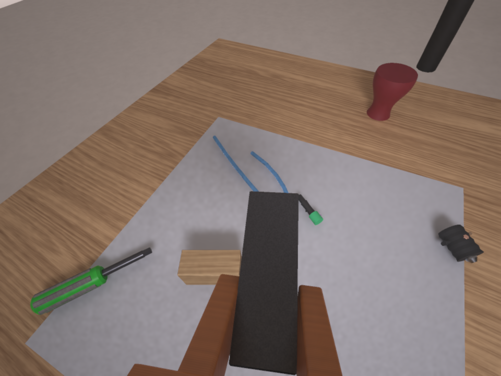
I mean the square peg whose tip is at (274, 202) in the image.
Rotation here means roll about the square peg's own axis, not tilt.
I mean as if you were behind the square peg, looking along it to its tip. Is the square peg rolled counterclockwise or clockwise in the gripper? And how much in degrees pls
Counterclockwise, 2°

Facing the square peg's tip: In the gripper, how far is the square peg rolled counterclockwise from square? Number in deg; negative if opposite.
-2
